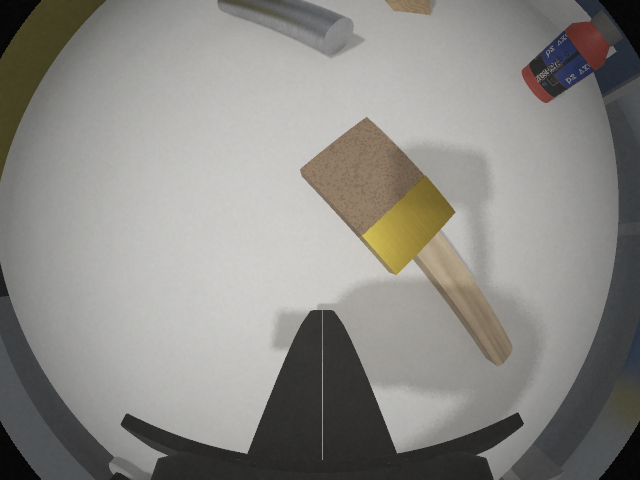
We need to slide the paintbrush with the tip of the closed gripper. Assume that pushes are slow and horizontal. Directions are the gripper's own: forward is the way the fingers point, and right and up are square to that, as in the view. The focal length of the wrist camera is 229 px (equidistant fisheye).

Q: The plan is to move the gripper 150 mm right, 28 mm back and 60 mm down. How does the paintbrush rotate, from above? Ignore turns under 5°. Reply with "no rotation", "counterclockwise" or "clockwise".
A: no rotation

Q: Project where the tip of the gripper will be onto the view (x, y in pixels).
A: (514, 371)
